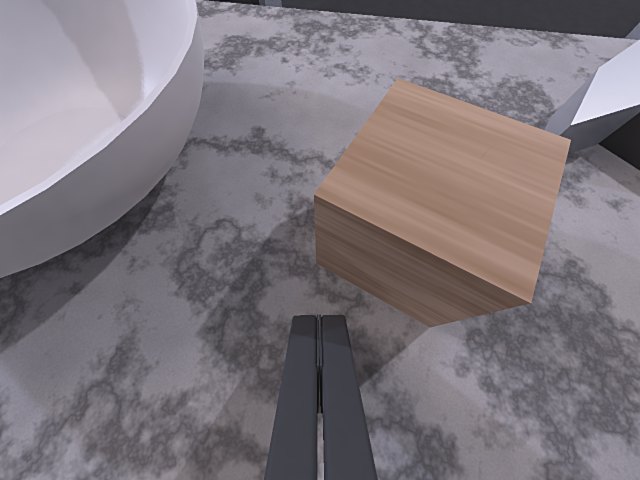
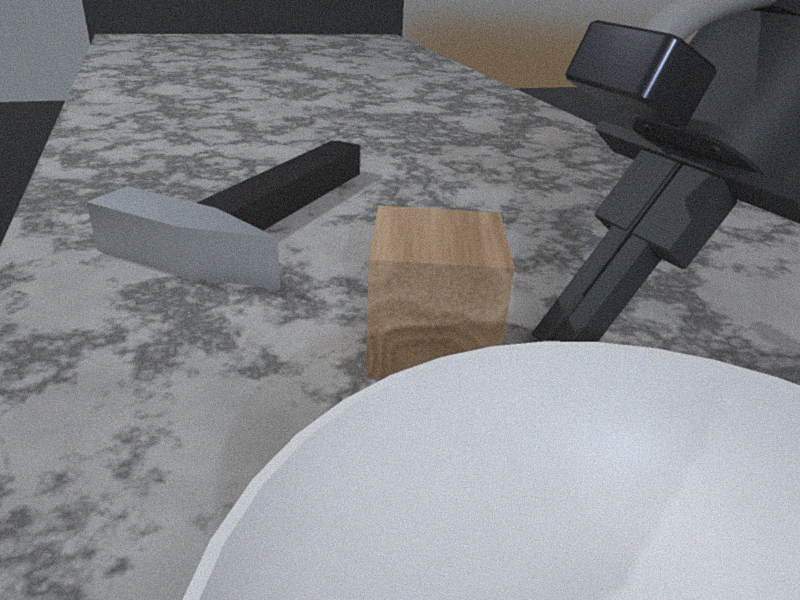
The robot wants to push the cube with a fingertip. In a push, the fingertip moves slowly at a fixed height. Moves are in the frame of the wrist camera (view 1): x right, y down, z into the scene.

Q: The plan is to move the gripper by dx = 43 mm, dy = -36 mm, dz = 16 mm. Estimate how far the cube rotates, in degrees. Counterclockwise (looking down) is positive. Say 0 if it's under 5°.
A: 26

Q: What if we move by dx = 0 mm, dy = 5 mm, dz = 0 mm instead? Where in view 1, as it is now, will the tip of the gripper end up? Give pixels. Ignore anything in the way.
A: [319, 346]

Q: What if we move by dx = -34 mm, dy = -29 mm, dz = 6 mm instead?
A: [238, 260]

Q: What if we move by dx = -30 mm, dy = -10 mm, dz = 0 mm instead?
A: [244, 309]
